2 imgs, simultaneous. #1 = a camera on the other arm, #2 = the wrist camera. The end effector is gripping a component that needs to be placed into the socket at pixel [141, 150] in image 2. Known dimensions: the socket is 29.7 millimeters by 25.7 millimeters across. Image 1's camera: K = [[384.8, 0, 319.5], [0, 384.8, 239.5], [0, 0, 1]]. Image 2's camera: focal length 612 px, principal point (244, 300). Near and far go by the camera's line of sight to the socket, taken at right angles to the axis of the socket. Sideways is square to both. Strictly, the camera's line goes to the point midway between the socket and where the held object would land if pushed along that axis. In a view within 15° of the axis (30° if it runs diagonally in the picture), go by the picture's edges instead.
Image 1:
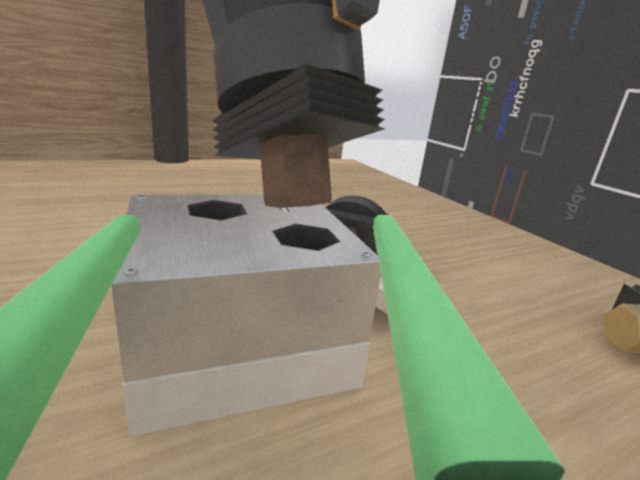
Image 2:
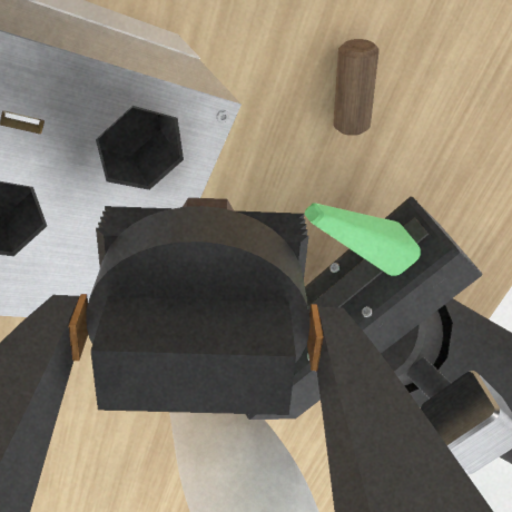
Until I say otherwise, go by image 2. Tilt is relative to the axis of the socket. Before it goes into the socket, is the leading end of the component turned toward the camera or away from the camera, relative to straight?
away
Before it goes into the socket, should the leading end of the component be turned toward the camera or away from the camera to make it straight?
toward
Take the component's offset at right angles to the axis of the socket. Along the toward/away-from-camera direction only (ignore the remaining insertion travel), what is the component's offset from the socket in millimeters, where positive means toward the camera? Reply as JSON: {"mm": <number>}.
{"mm": -24.0}
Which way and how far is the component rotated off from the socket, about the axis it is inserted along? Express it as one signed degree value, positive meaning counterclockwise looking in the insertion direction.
+22°
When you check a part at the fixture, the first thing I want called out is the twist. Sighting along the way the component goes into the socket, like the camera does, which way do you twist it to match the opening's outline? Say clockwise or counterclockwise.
clockwise
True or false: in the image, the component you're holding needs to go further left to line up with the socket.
True
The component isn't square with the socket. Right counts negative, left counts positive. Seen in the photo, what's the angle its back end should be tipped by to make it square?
-17°
